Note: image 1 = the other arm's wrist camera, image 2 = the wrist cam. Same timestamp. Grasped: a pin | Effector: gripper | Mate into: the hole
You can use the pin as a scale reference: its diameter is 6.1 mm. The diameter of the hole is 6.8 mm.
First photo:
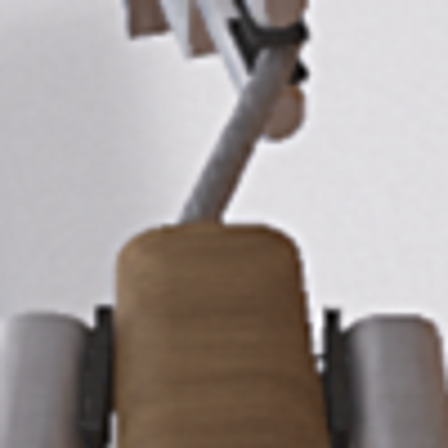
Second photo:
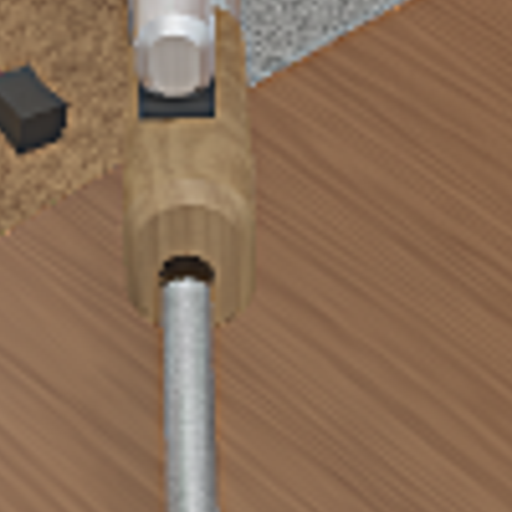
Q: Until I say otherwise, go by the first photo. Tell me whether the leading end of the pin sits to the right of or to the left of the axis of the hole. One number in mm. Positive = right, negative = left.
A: -2.9
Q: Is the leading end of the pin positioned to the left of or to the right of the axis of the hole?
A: left
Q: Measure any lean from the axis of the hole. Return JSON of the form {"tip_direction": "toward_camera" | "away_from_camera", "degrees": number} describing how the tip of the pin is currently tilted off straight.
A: {"tip_direction": "toward_camera", "degrees": 2}
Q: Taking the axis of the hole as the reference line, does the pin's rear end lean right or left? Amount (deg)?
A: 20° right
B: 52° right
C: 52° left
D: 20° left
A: A
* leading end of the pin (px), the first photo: [194, 230]
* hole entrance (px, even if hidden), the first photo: [216, 254]
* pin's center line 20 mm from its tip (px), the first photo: [234, 150]
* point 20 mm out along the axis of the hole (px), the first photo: [209, 165]
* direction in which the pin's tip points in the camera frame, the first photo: [-0.29, 0.62, -0.73]
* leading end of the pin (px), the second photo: [186, 287]
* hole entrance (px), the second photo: [186, 276]
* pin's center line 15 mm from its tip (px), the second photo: [189, 397]
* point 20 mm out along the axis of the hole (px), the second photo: [186, 389]
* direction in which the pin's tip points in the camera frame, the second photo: [-0.03, -0.95, 0.32]
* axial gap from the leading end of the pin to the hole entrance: 5.2 mm
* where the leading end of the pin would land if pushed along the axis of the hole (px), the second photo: [185, 260]
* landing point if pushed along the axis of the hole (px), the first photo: [196, 255]
